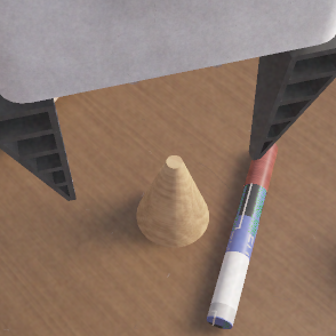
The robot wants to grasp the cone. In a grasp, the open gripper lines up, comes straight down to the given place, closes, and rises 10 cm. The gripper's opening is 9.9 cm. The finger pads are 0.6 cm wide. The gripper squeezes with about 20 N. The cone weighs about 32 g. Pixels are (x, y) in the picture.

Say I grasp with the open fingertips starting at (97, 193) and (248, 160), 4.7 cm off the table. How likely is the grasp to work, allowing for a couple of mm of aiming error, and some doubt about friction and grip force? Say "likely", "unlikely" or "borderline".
likely
